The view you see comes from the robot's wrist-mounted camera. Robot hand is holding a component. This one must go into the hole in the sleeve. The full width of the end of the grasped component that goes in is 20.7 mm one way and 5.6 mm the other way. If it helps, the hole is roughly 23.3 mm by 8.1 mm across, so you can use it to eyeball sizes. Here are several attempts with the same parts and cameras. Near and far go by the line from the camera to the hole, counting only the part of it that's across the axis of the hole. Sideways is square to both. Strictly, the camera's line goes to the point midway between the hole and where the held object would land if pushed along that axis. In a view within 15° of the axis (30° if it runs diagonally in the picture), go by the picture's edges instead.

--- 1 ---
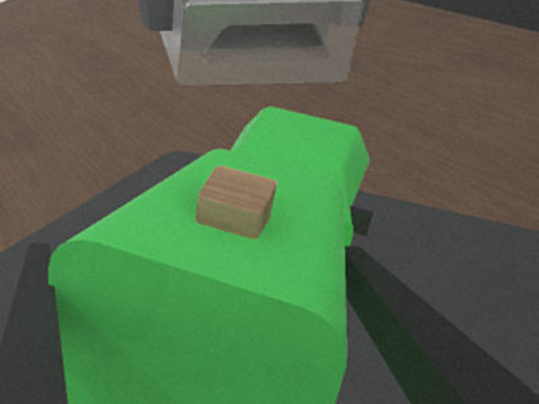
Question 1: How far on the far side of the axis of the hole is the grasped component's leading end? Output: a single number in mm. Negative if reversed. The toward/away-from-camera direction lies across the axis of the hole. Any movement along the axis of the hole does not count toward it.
3.7
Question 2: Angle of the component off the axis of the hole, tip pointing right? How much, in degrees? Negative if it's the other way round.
24
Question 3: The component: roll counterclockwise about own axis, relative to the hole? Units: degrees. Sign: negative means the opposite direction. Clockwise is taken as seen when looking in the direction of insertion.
-1
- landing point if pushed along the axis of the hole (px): [272, 61]

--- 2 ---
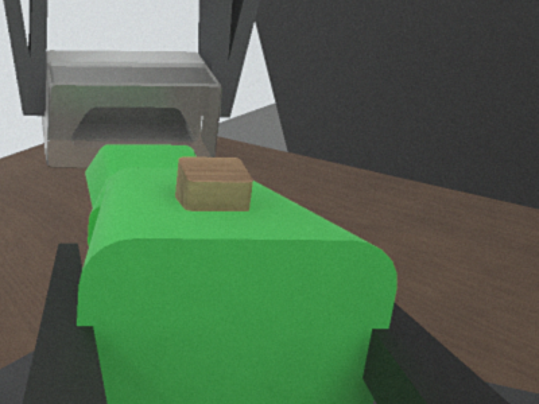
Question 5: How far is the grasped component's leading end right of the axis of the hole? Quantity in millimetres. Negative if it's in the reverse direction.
0.0
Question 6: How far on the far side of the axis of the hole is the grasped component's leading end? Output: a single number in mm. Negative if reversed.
0.0
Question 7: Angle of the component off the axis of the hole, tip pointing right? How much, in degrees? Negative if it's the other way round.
0
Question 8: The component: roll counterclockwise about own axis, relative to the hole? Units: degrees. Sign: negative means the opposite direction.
0
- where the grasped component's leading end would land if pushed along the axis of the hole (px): [133, 127]

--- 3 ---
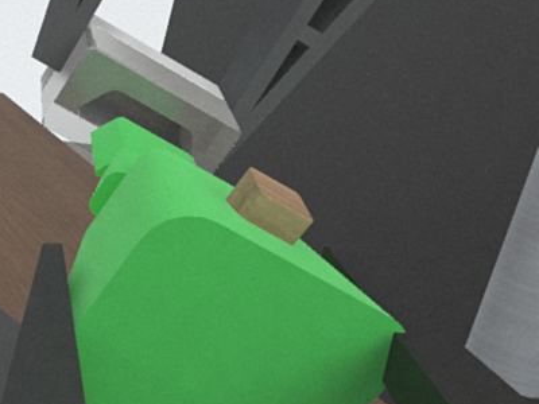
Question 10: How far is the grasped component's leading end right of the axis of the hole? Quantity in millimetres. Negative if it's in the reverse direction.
0.1
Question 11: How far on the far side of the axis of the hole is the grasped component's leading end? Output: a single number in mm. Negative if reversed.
0.9
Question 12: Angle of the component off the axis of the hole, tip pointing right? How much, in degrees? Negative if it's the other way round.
0
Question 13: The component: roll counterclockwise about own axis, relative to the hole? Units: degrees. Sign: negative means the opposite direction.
0
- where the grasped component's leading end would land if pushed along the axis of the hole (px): [143, 132]

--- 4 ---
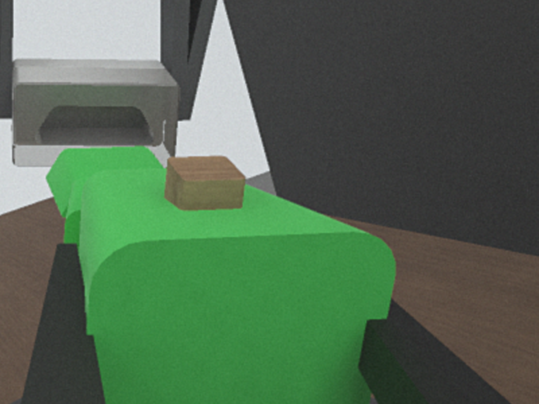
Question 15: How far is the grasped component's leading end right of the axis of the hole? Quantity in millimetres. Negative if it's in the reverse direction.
-0.6
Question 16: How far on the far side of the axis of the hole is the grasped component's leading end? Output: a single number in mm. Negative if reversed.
-0.3
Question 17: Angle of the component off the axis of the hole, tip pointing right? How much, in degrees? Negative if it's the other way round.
-5
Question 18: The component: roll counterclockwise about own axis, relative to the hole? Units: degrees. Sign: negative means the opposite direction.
0
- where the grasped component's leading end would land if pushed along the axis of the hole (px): [91, 126]
